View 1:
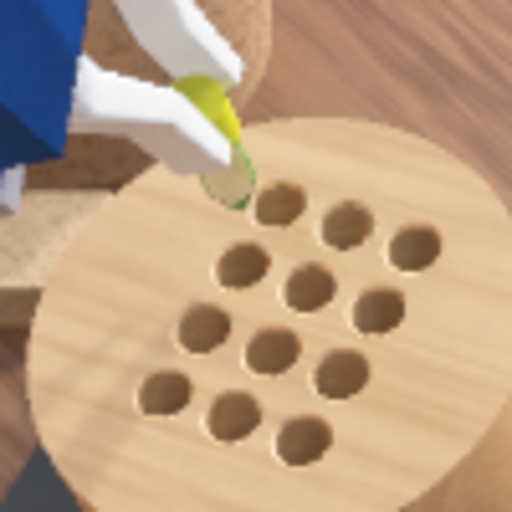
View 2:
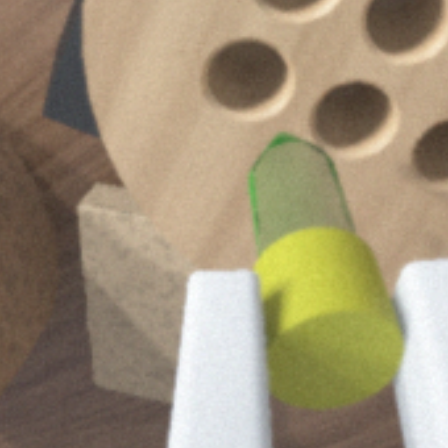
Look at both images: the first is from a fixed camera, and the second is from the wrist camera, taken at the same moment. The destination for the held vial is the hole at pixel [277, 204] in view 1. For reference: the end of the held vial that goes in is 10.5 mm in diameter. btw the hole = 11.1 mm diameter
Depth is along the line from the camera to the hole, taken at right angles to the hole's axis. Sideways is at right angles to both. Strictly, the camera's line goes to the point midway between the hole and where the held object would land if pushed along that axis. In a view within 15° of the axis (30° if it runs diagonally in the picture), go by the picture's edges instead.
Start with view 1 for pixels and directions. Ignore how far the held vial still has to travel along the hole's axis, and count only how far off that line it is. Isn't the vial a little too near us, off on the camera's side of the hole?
Yes
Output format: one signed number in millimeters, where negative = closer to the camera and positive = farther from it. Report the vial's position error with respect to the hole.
-2
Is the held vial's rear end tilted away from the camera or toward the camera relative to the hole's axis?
toward
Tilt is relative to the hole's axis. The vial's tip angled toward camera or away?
away
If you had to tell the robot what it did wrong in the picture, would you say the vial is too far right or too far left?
I'd say it's too far left.
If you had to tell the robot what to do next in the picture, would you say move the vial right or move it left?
I'd say move it right.
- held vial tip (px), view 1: [242, 205]
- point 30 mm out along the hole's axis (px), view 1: [240, 118]
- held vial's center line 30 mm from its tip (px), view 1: [205, 128]
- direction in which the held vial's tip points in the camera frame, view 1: [0.09, 0.47, 0.88]
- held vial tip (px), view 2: [283, 140]
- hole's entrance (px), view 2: [248, 80]
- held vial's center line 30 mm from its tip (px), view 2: [318, 293]
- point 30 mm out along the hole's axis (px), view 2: [246, 216]
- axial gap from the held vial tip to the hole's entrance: 7 mm
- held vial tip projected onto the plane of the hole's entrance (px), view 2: [281, 114]
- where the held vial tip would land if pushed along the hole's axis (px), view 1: [250, 224]
